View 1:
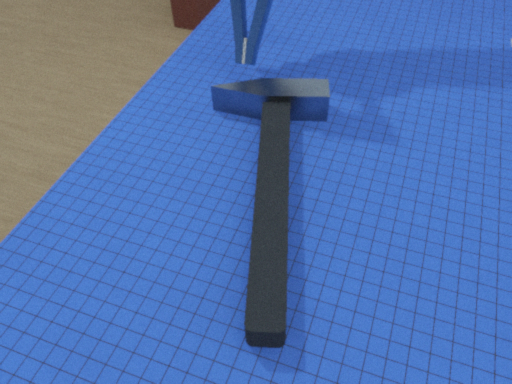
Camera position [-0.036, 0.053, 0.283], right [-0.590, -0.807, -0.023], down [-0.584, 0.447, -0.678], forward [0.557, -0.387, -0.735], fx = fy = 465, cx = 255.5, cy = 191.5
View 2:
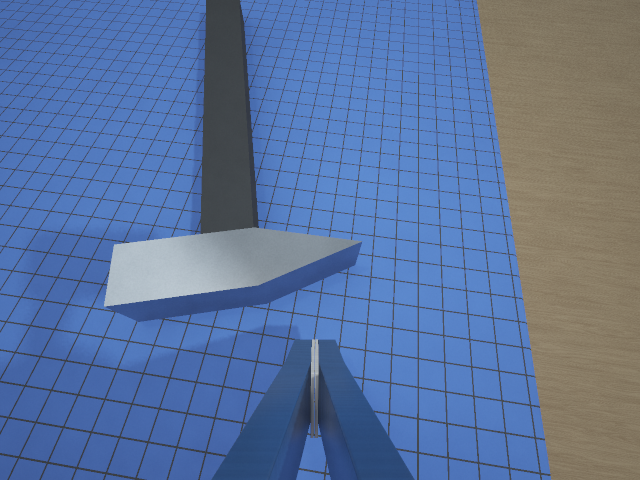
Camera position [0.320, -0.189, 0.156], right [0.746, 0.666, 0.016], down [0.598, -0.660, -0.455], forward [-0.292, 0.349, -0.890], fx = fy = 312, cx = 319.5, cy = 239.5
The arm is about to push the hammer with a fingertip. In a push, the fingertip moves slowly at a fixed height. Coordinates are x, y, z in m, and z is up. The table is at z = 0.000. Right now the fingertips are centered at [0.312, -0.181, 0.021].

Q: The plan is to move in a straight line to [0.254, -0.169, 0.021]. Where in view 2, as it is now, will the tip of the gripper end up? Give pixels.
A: [239, 258]

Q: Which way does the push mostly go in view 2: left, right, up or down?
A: up

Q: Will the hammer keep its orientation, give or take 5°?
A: Yes

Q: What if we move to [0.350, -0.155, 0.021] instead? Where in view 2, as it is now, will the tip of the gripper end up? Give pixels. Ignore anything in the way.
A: [428, 383]

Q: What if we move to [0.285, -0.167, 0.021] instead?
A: [290, 299]

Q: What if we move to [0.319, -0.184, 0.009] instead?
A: [321, 387]

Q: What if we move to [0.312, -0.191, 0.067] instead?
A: [289, 380]

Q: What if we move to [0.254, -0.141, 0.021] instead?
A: [282, 220]
